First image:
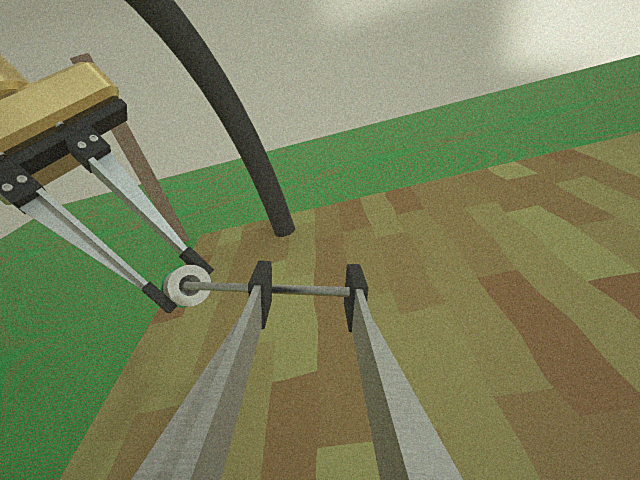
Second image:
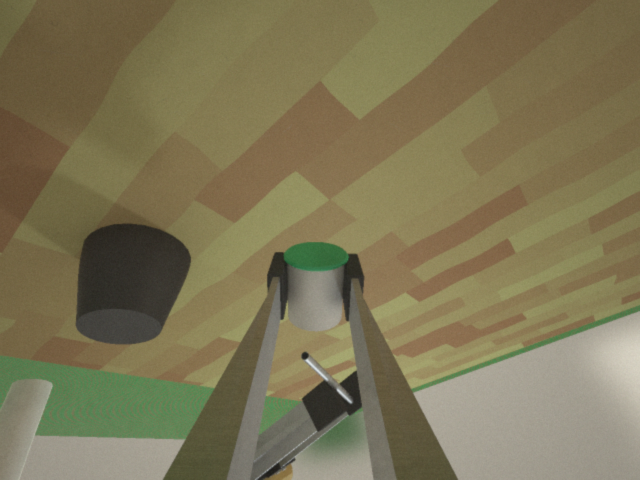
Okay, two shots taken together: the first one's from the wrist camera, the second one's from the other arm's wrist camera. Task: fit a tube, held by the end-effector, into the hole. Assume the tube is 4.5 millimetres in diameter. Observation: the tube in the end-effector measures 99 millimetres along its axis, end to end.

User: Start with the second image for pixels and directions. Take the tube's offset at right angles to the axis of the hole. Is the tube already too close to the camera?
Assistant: Yes
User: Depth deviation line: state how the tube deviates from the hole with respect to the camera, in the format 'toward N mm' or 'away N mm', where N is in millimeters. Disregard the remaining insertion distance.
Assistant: toward 3.3 mm
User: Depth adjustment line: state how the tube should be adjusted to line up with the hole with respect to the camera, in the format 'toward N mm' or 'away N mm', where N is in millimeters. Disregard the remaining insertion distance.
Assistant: away 3.3 mm
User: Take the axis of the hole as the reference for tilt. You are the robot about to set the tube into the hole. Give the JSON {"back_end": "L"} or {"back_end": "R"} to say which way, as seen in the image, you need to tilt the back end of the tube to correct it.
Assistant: {"back_end": "L"}
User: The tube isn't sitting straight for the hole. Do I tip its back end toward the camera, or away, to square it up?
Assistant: Toward
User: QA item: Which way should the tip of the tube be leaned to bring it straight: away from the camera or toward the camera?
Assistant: The tip should be leaned 28° away from the camera.
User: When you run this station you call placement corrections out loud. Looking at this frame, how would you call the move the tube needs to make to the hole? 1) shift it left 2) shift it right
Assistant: 2
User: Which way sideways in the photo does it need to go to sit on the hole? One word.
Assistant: right
